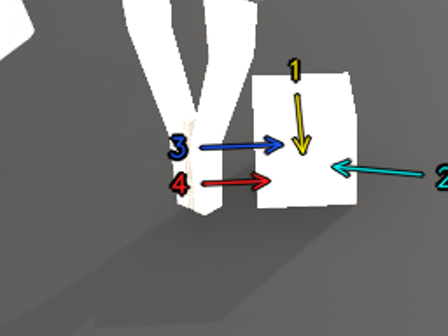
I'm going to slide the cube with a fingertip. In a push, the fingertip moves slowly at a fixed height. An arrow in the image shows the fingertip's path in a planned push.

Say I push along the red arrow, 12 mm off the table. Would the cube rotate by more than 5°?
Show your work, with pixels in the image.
The push goes from (203, 183) to (267, 181).
In the image, it goes mostly right.
The center of mass is at (303, 139). Projected to the push's height, it's at (304, 156).
The push's line passes below the center of mass.
Pushing right, below the center of mass, turns it counterclockwise.
Answer: Yes.
